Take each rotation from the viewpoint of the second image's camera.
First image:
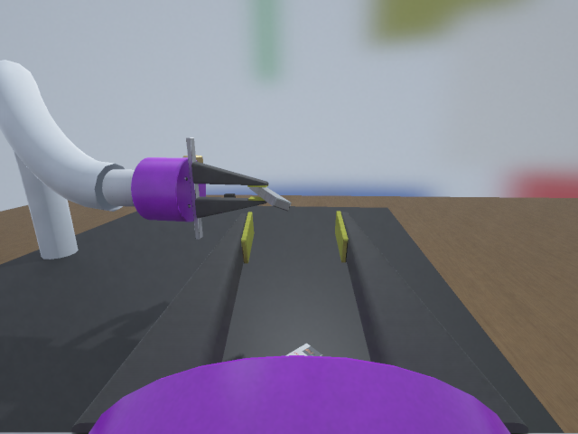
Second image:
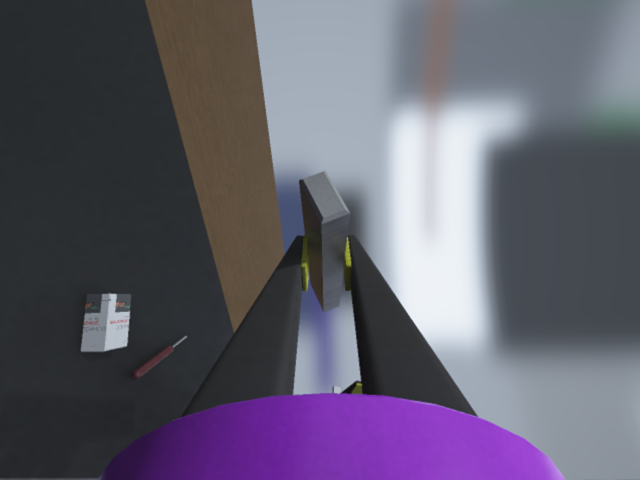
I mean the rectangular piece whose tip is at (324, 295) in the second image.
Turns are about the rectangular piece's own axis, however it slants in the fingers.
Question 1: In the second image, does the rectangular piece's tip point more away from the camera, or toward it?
away

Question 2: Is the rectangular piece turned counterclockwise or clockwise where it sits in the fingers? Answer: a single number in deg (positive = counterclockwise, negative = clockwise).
24
